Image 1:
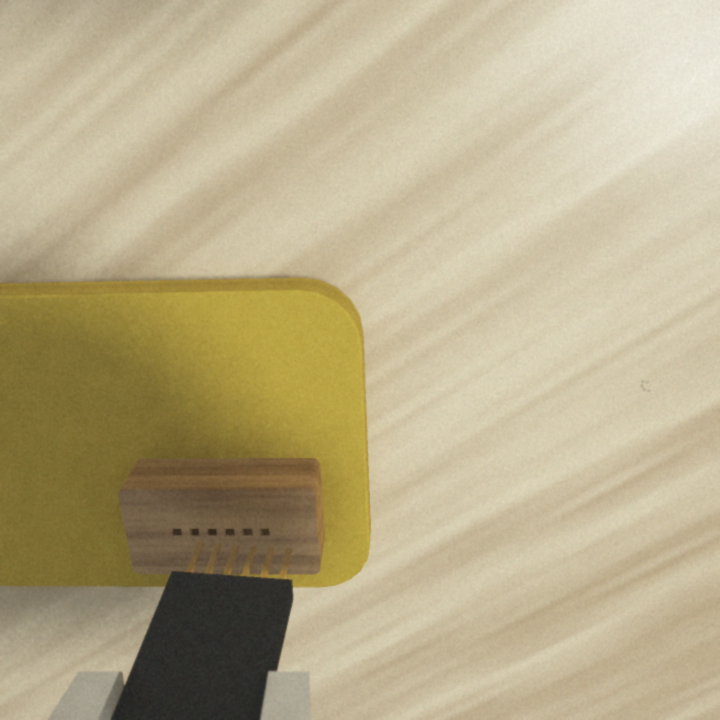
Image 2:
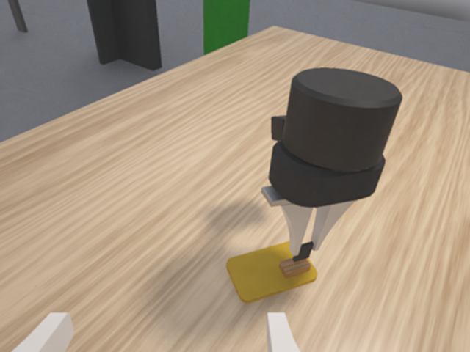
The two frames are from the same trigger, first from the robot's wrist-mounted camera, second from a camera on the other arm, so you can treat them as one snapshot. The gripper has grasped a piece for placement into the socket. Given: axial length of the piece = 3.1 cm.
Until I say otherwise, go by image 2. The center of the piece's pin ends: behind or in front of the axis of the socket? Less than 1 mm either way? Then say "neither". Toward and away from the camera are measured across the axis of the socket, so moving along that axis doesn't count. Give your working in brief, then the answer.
Image 2: tip at [299, 262], socket at [295, 263]
Image 1: tip at [244, 546], socket at [220, 532]
Let g be the gap along the axis, d the offset away from image 2's camera, and s the offset to the right in image 2
s ≈ 3.4 mm
In image 2 it looks 2.4 mm out along the axis: 0.62 g + 0.78 d - 0.01 s = 2.4
In image 1 it looks 0.9 mm out along the axis: 0.63 g - 0.73 d + 0.27 s = 0.9
Solving: g = 1.9 mm, d = 1.6 mm
Answer: Behind

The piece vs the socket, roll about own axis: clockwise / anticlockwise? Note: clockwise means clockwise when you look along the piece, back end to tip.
Clockwise

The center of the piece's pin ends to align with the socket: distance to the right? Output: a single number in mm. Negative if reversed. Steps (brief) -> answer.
Tip at [299, 262], socket at [295, 263]
Gap along the axis ≈ 1.8 mm
Pushed straight in, it lands at [299, 263]
Its miss has a component of 3.6 px to the right
Scale that way ≈ 1.05 px/mm
Offset = 3.6 / 1.05 = 3.4 mm
Answer: -3.4

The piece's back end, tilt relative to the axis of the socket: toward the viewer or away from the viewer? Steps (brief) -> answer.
Tip at [299, 262]
30 mm back along its center line: [304, 245]
If it were straight, that would be at [305, 242]
The difference has a component of 2.7 px toward the viewer
At about 0.82 px/mm, that's 2.7 / 0.82 = 3.3 mm
Its back end leans asin(3.3 / 30) = 6° that way, so its tip points away from the viewer
Answer: Toward

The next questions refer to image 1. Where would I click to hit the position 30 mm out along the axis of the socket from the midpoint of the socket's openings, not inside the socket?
[164, 704]

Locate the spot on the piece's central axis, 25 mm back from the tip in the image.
[195, 701]

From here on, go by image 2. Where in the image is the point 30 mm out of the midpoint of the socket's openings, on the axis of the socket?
[300, 244]

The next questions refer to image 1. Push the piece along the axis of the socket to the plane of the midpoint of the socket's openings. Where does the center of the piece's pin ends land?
[247, 538]

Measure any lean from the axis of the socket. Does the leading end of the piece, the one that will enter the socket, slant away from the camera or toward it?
toward
